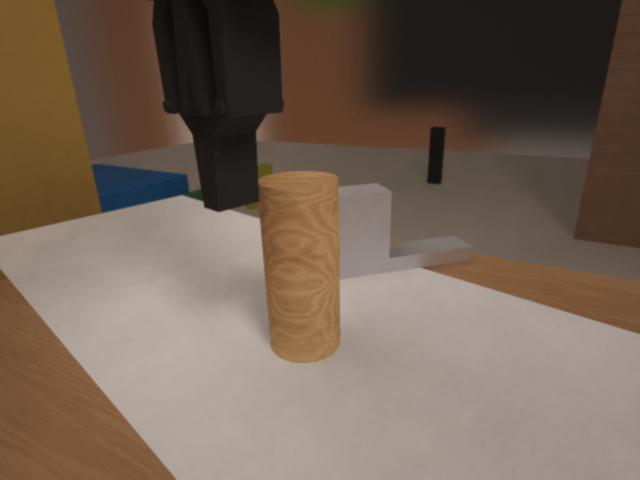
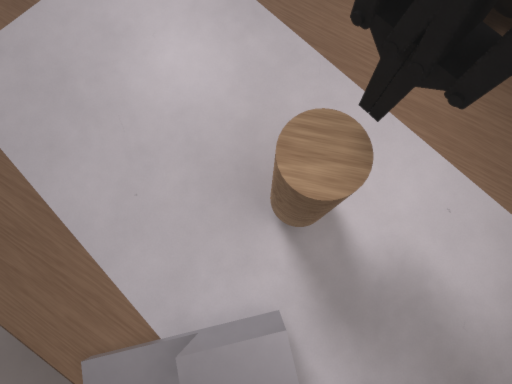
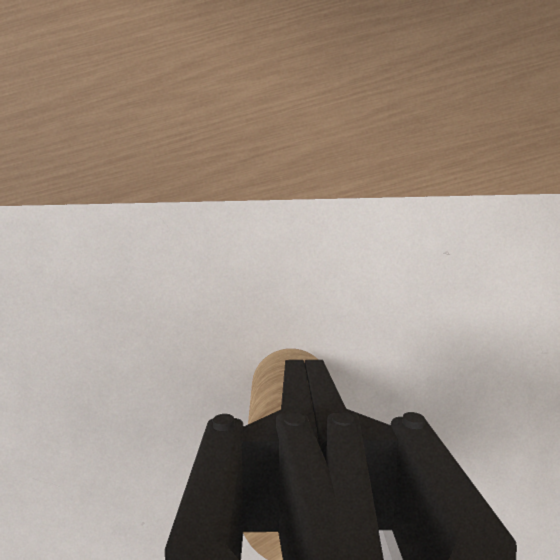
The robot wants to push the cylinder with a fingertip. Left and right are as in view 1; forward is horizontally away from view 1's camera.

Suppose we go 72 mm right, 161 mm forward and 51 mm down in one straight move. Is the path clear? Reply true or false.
false
